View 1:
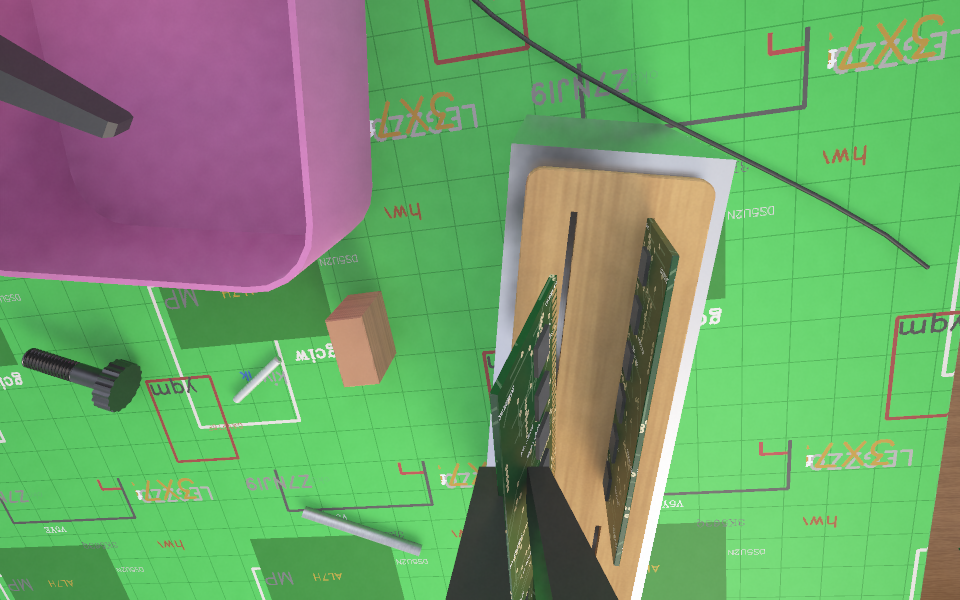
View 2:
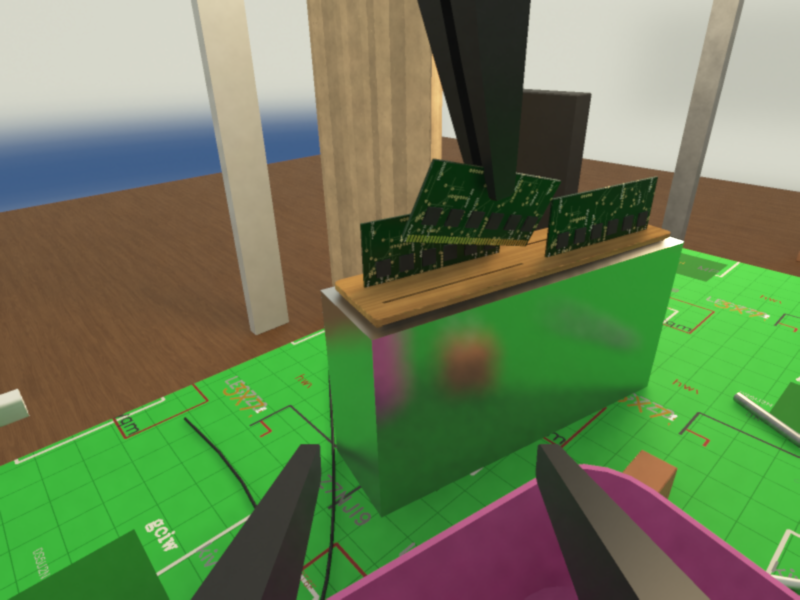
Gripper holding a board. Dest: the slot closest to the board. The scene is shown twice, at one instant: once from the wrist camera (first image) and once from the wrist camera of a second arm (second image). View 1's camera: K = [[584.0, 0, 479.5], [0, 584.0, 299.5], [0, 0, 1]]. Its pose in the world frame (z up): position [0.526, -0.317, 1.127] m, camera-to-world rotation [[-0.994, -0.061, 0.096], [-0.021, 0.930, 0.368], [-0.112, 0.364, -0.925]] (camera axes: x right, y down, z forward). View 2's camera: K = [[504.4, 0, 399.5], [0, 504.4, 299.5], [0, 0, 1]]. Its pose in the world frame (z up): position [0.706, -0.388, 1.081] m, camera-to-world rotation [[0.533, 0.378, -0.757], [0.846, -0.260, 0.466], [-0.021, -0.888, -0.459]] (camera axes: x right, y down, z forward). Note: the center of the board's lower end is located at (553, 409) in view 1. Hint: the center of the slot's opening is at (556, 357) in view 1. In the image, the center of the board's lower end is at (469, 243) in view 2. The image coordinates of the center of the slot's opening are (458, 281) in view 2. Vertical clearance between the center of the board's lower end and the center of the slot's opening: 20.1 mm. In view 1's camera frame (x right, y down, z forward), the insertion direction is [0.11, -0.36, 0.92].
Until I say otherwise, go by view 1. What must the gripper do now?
Swing the board's rear end 16° right and 15° toward the camera, pivoting on its leading end. Twist it 4° clockwise, as seen from its rear end. Shift the board 1.3 mm right and 5.7 mm toward the camera. Then slide it straight in.
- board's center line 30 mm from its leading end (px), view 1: (518, 499)
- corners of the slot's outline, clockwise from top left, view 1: (570, 218), (577, 218), (546, 473), (539, 472)
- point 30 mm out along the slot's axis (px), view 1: (558, 410)
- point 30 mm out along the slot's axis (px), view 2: (459, 226)
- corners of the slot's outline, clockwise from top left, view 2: (385, 301), (519, 263), (521, 264), (387, 302)
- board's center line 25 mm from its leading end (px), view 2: (490, 199)
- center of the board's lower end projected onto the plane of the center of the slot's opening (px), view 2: (467, 279)
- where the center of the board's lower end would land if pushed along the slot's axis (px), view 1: (552, 373)

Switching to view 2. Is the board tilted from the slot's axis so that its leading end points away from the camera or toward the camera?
away

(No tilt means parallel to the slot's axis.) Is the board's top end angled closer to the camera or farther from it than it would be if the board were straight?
It's angled closer to the camera.
